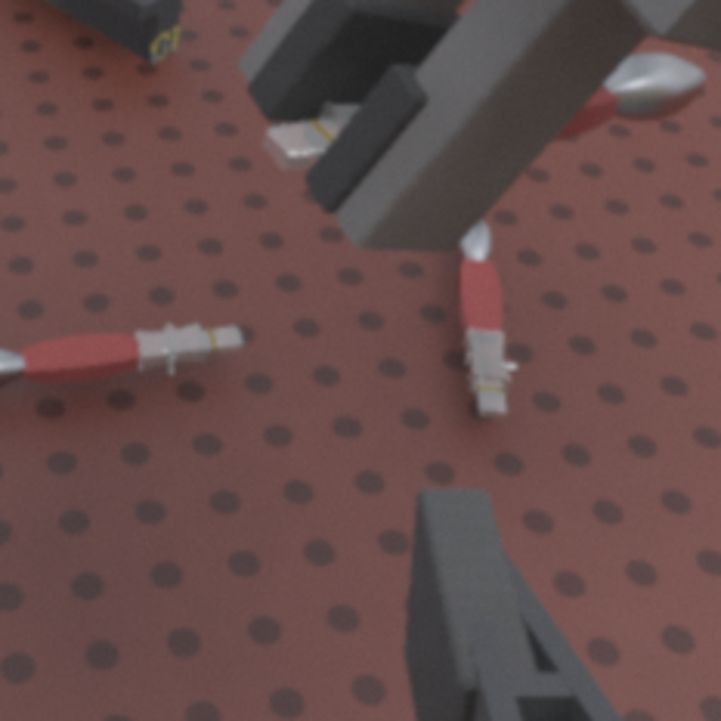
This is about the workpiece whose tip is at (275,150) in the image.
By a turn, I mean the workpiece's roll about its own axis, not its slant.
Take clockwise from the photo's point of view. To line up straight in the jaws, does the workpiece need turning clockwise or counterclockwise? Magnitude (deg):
12° clockwise
